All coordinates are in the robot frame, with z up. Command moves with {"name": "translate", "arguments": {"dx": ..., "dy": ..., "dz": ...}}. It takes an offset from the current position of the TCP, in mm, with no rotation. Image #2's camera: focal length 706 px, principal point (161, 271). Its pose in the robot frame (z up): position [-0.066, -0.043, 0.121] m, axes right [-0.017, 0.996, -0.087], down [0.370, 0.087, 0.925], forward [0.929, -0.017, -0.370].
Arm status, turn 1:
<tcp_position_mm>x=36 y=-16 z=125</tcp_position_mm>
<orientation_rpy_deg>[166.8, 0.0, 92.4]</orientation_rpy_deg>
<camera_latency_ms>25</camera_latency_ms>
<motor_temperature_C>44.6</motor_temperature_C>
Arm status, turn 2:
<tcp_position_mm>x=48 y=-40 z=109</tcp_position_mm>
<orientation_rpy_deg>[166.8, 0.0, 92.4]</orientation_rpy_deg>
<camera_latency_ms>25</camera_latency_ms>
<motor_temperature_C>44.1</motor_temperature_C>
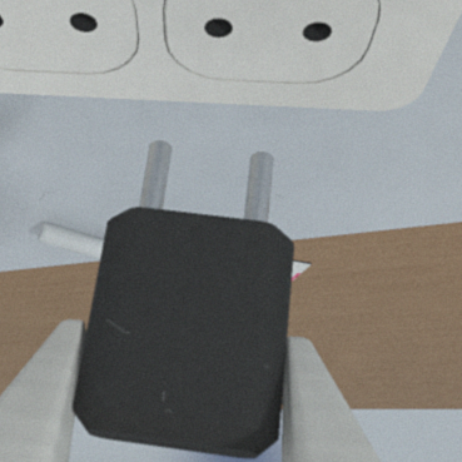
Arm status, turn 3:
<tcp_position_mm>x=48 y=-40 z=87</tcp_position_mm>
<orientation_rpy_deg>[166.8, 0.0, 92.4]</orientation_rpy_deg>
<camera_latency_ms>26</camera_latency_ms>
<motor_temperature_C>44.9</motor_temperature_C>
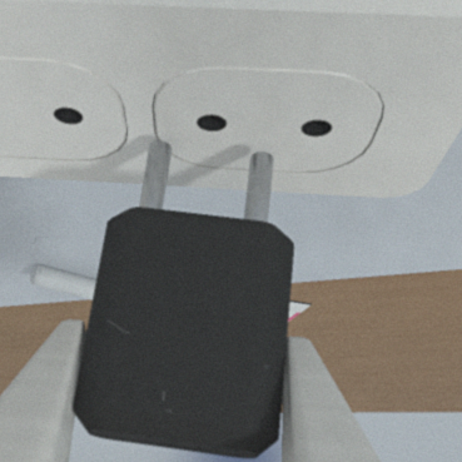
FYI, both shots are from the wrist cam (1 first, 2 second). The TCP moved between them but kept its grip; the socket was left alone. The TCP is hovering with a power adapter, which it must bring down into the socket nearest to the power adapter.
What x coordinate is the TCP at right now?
48

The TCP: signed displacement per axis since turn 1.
x=12 y=-24 z=-38

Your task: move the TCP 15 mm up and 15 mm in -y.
{"name": "translate", "arguments": {"dx": 0, "dy": -15, "dz": 15}}
